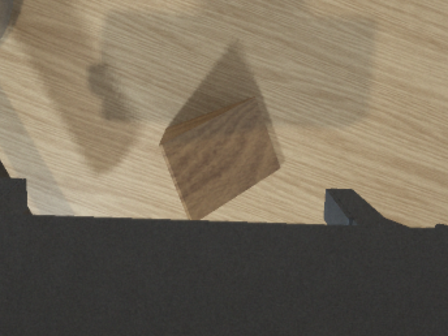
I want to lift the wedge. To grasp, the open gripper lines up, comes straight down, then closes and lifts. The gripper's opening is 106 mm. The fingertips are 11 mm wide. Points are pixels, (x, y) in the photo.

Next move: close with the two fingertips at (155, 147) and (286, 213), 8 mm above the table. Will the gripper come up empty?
Yes
